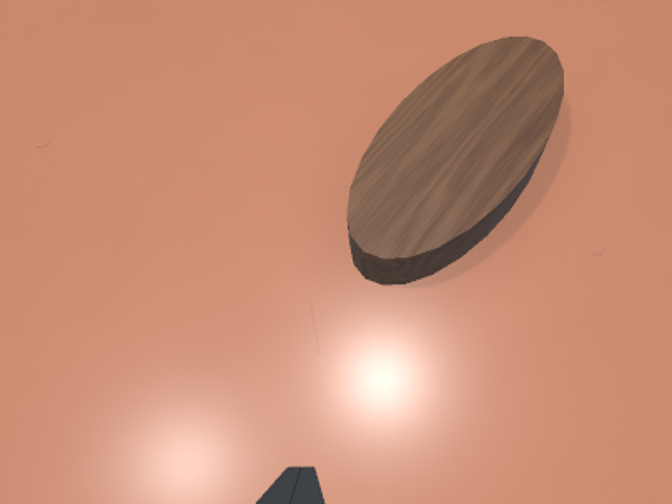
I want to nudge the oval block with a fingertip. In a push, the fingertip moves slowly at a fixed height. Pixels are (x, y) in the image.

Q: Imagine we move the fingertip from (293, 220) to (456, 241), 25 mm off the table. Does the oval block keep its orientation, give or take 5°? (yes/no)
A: no
